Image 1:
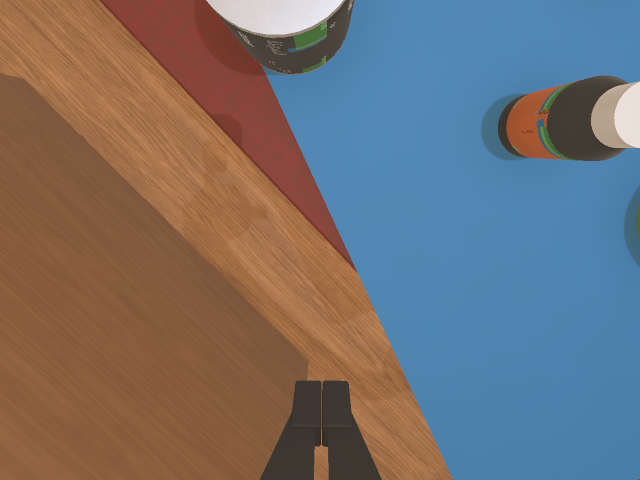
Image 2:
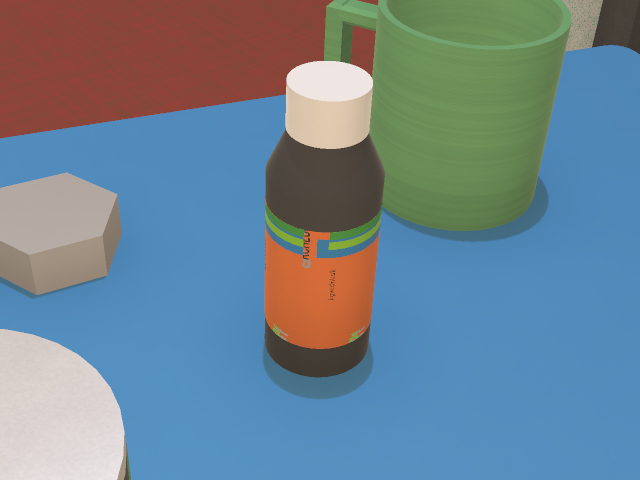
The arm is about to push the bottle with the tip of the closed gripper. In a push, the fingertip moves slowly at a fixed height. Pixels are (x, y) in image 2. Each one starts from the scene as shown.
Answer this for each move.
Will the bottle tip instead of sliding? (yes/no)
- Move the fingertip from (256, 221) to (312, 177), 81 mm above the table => yes
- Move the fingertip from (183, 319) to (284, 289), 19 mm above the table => no
